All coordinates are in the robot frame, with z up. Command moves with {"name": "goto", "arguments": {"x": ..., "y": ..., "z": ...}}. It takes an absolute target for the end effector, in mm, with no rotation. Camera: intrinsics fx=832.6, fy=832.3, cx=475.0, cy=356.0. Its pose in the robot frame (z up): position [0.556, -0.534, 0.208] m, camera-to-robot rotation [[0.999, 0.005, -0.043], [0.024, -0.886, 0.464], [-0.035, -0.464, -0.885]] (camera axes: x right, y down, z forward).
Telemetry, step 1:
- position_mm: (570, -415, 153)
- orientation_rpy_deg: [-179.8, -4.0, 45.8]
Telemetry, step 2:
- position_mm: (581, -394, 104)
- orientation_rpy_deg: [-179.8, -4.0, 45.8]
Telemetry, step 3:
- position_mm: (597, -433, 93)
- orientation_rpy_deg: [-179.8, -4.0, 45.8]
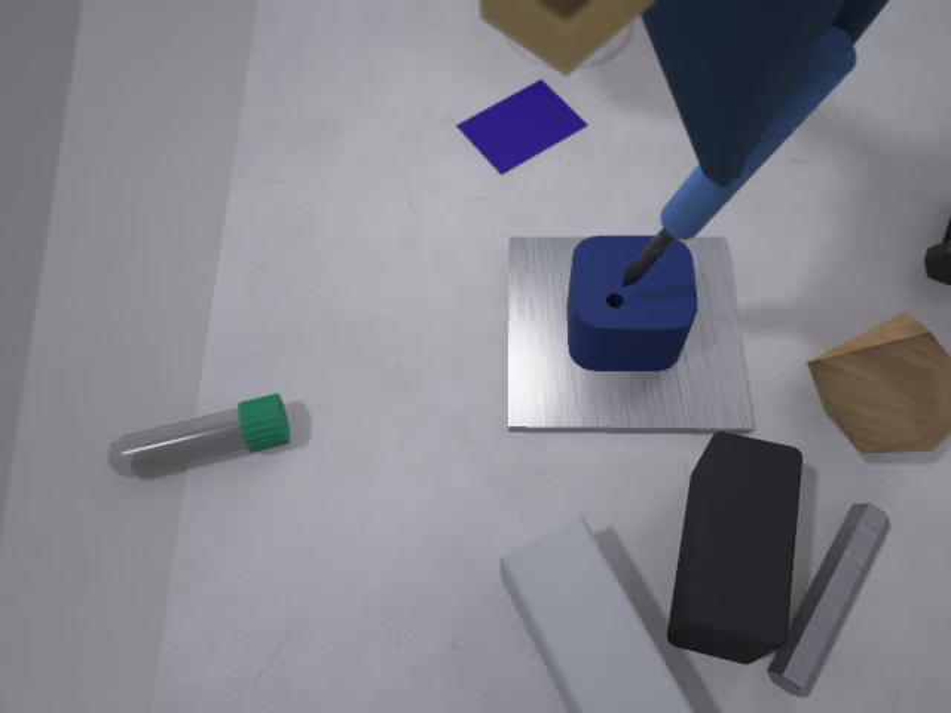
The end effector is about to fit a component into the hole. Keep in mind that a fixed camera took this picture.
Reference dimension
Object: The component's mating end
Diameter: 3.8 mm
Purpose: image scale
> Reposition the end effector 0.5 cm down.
{"name": "goto", "arguments": {"x": 597, "y": -433, "z": 88}}

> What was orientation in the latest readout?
[-179.8, -4.0, 45.8]
